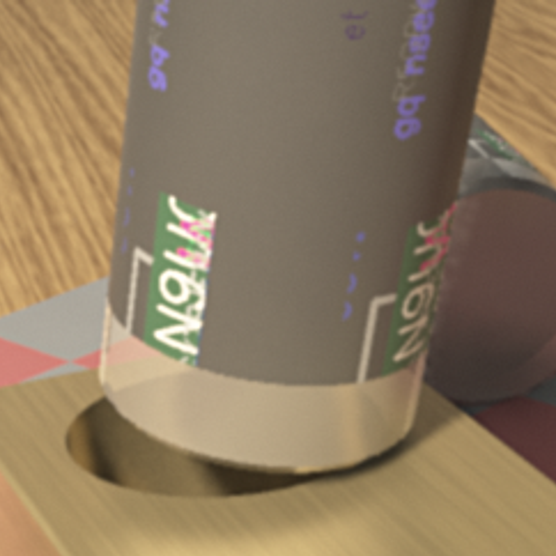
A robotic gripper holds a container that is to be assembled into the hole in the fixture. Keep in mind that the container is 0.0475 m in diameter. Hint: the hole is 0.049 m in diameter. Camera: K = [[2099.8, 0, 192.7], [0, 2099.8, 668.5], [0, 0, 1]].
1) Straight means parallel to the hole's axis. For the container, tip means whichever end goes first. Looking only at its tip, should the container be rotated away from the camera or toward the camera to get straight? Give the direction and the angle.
Toward the camera, 4.4°

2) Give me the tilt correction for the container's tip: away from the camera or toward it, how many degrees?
Toward the camera, 4.4°

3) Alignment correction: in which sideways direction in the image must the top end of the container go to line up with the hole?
Left

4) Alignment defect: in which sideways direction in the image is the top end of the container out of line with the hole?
Right

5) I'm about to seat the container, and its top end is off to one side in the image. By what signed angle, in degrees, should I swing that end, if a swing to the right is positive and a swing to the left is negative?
-10.2°

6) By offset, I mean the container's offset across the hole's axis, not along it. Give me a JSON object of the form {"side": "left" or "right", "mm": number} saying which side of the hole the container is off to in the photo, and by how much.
{"side": "right", "mm": 5.0}

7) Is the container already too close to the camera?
Yes

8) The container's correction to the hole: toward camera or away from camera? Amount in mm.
Away from camera, 3.3 mm.
